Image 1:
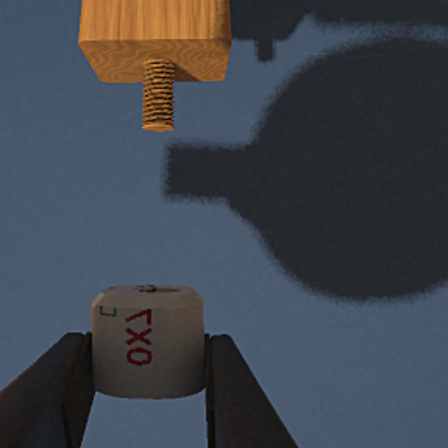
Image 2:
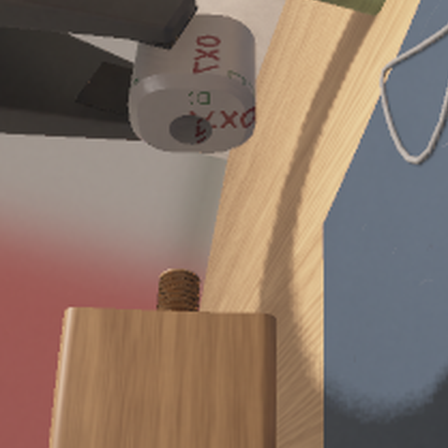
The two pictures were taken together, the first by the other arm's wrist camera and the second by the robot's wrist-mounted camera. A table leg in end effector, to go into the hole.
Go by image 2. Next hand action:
It's lined up and straight, so push it straight in.
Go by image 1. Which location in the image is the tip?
[158, 128]
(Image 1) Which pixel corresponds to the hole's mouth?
[159, 290]
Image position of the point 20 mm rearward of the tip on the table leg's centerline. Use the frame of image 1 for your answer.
[158, 25]
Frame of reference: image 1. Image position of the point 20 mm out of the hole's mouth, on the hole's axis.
[158, 178]
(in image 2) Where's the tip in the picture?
[179, 278]
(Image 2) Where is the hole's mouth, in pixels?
[190, 130]
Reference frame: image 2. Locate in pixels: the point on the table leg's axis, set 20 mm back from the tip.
[171, 408]
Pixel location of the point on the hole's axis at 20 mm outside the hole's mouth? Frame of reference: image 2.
[183, 227]
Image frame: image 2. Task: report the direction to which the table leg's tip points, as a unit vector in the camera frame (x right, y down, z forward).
[-0.01, -0.73, 0.68]
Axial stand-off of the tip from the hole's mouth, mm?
28.9 mm
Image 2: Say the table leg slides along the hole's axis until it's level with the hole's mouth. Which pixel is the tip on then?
[190, 130]
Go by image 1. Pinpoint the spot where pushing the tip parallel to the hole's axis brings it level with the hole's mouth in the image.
[159, 290]
